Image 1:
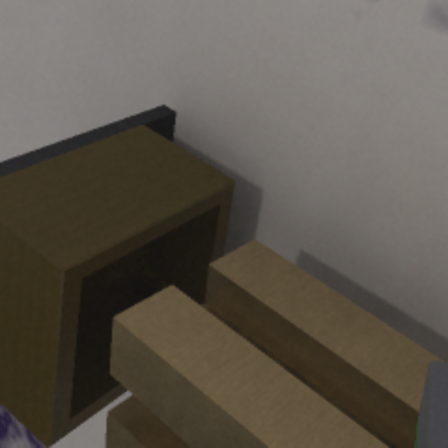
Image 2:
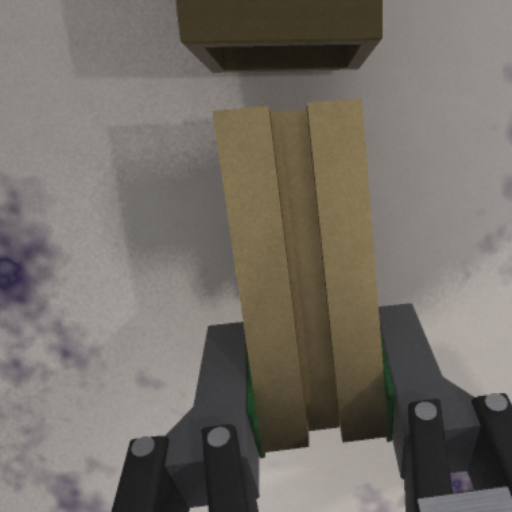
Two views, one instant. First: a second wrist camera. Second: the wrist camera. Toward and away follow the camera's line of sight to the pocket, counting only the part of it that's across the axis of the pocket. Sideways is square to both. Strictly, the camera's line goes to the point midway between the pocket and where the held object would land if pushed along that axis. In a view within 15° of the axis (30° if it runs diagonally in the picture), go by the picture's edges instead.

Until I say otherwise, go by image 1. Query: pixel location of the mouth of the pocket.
[149, 305]
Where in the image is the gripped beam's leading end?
[184, 344]
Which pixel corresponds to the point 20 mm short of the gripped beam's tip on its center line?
[262, 406]
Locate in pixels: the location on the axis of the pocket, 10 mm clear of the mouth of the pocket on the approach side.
[186, 332]
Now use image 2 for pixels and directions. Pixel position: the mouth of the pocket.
[285, 58]
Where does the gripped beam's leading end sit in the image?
[289, 114]
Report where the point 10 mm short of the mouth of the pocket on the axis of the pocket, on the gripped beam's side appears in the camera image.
[288, 106]
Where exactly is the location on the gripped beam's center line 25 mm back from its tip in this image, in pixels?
[301, 225]
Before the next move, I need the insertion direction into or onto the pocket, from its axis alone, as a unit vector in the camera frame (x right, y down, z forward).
[-0.03, -0.95, -0.31]
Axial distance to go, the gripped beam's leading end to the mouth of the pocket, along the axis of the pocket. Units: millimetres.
11.8 mm
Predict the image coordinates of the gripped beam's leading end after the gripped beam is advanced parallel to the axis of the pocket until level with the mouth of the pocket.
[285, 57]
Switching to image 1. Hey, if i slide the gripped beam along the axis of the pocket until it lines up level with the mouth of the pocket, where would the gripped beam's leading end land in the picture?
[140, 310]
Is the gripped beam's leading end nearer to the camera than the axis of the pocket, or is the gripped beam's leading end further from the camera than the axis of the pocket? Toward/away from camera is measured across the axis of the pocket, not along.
Nearer
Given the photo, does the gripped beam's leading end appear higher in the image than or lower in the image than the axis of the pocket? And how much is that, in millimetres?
1.7 mm lower
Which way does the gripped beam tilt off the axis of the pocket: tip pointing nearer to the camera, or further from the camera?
Further
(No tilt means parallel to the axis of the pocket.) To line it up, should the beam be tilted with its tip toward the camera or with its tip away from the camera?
Tilt it 5° with its tip toward the camera.
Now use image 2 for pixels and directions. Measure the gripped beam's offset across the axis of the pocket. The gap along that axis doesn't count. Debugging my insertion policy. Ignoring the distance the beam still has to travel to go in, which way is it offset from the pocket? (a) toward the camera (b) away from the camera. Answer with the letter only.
a
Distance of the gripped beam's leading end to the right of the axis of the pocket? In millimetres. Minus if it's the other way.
0.1
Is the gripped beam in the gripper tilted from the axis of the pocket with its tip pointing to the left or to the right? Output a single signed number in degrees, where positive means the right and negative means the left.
-3
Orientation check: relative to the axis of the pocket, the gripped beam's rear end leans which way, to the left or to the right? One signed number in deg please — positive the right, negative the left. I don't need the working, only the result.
3
